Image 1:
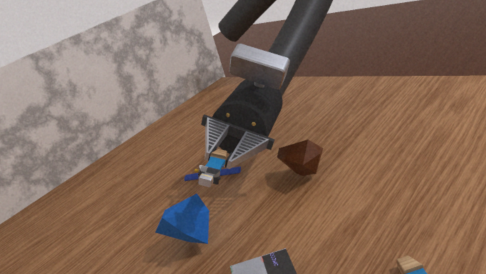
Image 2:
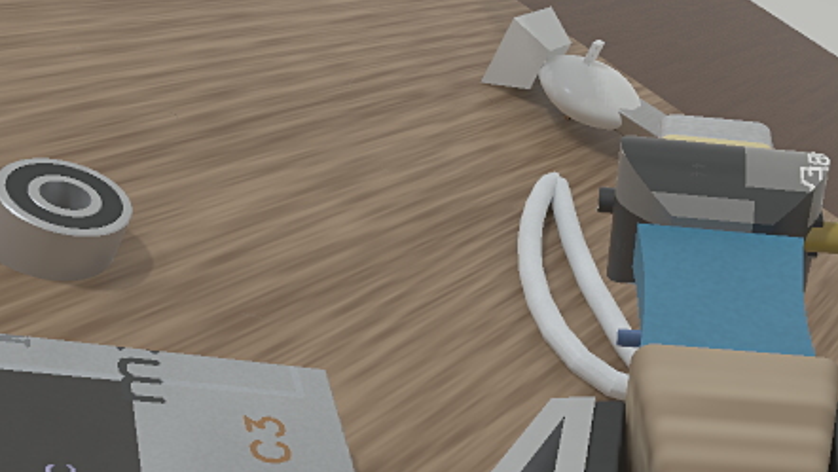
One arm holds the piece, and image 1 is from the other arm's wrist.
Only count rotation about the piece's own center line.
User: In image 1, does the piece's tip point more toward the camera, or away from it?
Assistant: toward

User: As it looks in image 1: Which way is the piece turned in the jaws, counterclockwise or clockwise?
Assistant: counterclockwise

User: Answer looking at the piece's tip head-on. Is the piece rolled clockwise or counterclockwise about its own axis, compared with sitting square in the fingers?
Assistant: counterclockwise

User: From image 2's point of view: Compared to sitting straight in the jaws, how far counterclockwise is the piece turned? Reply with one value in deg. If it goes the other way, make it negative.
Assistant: -8

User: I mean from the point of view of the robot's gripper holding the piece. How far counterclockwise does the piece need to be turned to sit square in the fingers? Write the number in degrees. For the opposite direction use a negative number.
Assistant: +8
